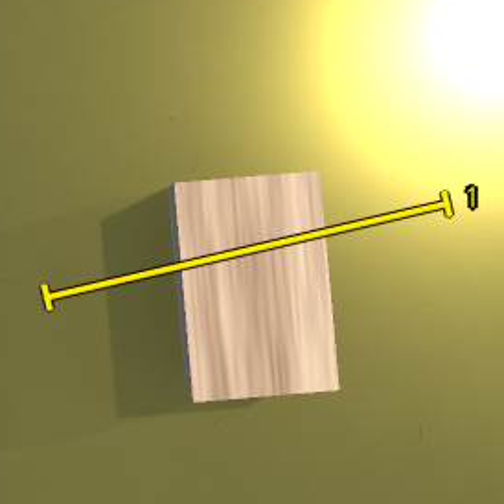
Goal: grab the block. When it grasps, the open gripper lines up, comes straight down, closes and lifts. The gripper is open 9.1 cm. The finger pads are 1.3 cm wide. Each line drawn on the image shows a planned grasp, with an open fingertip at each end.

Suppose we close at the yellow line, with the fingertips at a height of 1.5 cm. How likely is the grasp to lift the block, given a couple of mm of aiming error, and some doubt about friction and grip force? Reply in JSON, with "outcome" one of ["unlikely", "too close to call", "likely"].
{"outcome": "likely"}
